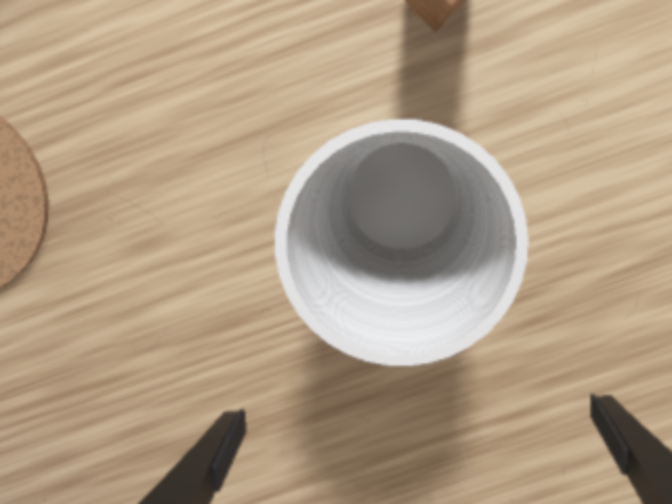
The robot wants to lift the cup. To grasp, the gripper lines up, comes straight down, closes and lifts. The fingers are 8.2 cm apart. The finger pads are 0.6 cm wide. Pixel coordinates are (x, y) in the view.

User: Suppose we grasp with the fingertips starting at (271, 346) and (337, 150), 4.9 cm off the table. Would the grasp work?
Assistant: No
